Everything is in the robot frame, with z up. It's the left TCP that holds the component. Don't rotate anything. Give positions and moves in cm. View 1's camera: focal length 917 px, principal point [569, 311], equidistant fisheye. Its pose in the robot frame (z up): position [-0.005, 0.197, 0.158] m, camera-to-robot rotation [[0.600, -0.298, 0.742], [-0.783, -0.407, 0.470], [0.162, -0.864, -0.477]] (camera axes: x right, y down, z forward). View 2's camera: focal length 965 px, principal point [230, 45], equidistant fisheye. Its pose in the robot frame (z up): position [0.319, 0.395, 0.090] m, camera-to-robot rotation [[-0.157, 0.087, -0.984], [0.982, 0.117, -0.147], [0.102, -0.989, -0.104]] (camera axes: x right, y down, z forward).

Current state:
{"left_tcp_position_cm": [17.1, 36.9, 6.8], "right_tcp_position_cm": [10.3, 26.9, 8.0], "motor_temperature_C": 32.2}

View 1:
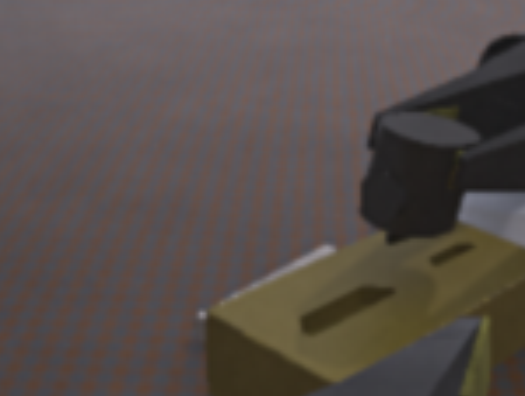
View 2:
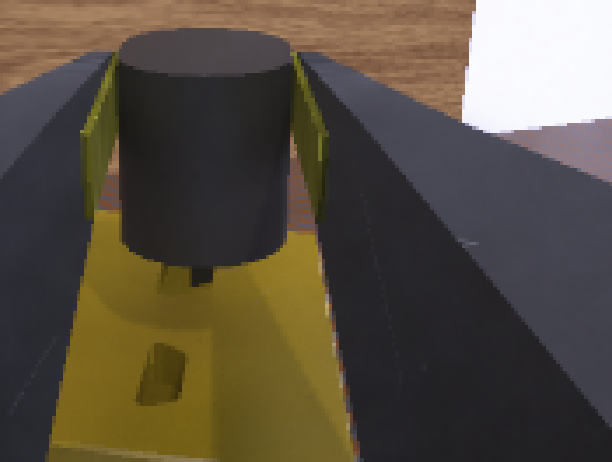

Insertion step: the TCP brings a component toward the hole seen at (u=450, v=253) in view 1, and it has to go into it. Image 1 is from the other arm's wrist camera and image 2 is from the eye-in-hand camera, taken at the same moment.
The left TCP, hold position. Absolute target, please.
[17.1, 36.9, 6.8]
